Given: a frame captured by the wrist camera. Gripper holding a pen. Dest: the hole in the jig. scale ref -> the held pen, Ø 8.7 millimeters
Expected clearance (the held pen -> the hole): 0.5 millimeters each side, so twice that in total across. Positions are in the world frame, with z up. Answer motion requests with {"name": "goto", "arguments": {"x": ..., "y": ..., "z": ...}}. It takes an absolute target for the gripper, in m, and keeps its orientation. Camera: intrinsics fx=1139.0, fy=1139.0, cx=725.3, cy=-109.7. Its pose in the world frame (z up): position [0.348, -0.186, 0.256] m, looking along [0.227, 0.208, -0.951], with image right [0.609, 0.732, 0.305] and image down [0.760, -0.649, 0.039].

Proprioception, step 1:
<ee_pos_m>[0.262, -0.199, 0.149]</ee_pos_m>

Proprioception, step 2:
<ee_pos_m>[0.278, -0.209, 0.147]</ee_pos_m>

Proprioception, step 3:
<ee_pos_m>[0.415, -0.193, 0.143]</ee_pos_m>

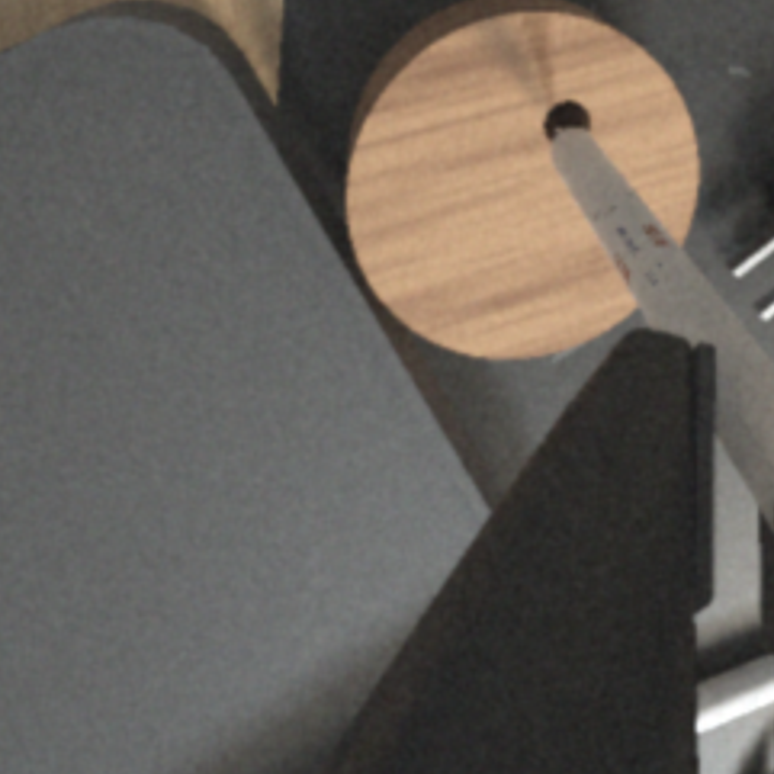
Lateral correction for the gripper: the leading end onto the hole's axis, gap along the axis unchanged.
{"name": "goto", "arguments": {"x": 0.416, "y": -0.191, "z": 0.143}}
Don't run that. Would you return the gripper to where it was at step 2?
{"name": "goto", "arguments": {"x": 0.278, "y": -0.209, "z": 0.147}}
